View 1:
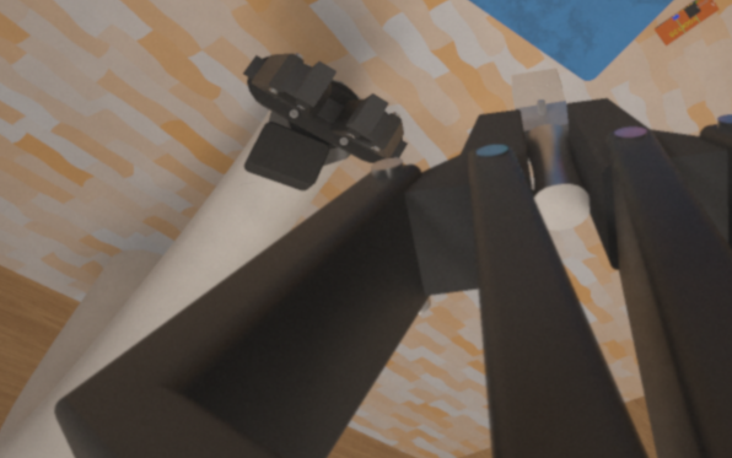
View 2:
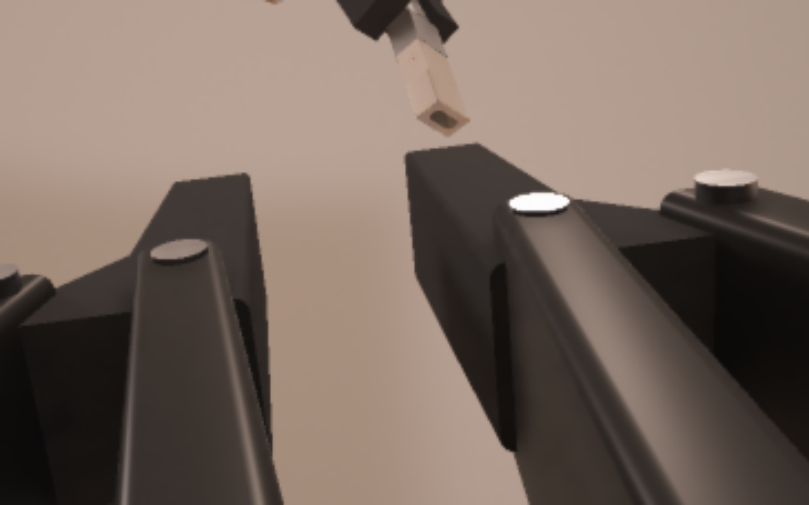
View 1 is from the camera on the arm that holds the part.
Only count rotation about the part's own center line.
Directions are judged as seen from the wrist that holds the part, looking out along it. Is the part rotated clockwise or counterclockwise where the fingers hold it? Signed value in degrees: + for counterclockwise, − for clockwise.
2
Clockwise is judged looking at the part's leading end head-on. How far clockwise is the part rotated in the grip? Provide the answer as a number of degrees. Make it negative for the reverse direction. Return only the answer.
2
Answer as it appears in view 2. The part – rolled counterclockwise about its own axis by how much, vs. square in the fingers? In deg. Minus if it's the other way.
-2
